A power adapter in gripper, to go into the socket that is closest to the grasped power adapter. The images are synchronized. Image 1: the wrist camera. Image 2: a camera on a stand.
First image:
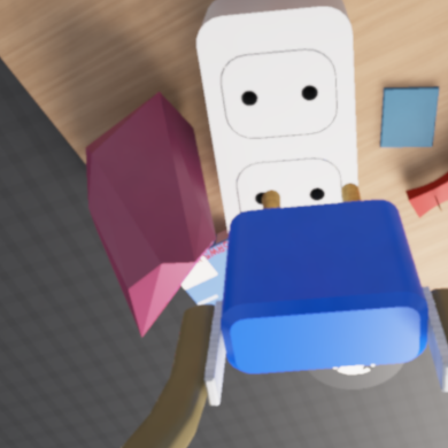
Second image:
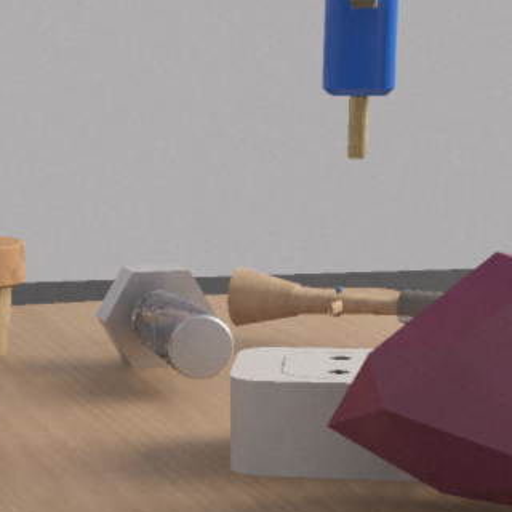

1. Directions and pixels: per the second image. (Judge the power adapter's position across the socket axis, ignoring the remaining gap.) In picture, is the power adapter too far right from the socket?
Yes
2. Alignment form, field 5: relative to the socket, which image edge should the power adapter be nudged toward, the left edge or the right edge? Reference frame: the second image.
Left edge
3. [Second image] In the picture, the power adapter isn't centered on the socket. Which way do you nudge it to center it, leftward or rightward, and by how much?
Leftward, 3.7 mm
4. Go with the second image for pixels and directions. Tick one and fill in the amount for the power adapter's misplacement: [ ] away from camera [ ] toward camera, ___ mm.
Away from camera, 7.5 mm
